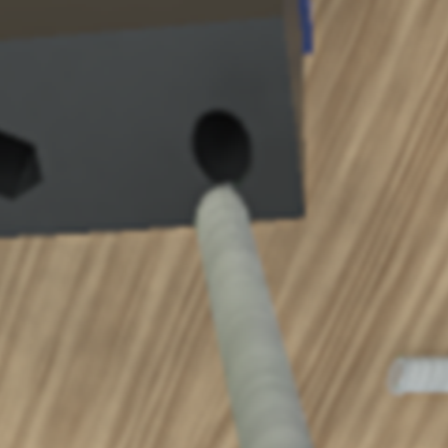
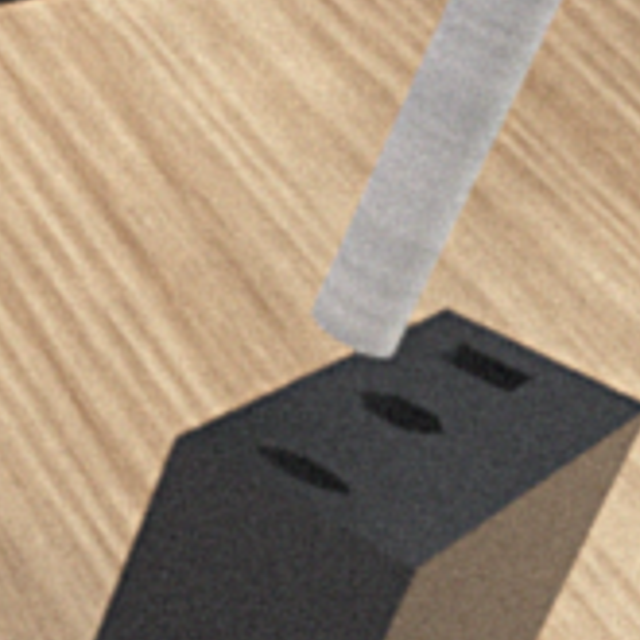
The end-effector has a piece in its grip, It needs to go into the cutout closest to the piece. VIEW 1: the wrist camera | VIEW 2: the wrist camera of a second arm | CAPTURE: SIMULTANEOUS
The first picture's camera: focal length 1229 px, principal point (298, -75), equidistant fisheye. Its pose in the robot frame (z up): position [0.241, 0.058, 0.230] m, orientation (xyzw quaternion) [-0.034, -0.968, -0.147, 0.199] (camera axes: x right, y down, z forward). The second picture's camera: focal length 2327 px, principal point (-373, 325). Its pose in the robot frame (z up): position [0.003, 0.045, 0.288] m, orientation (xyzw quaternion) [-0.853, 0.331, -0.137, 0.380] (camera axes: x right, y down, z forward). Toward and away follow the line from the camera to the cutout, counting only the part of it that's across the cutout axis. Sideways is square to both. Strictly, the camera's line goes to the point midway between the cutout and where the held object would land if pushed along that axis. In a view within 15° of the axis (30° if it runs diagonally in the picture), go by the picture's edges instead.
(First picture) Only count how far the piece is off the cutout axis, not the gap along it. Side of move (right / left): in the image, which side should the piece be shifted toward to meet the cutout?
Left

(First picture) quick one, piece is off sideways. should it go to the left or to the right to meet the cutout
to the left

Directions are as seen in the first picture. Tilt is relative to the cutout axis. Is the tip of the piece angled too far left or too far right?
Too far left

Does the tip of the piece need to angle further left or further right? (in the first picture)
Further right

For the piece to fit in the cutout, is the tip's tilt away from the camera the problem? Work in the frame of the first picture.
Yes

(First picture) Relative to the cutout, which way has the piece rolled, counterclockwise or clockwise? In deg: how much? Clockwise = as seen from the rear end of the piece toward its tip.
clockwise, 5°
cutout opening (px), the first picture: (221, 149)
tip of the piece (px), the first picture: (222, 225)
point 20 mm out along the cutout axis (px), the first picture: (213, 229)
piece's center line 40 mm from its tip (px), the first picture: (267, 413)
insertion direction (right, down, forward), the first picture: [-0.01, -0.33, 0.94]
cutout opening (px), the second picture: (304, 466)
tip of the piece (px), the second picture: (350, 333)
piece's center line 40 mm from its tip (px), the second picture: (488, 35)
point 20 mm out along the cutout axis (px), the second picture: (366, 320)
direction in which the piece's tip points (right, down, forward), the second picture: [-0.19, 0.80, 0.57]
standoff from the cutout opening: 18 mm
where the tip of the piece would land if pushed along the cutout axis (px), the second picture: (294, 464)
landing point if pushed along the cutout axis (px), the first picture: (228, 154)
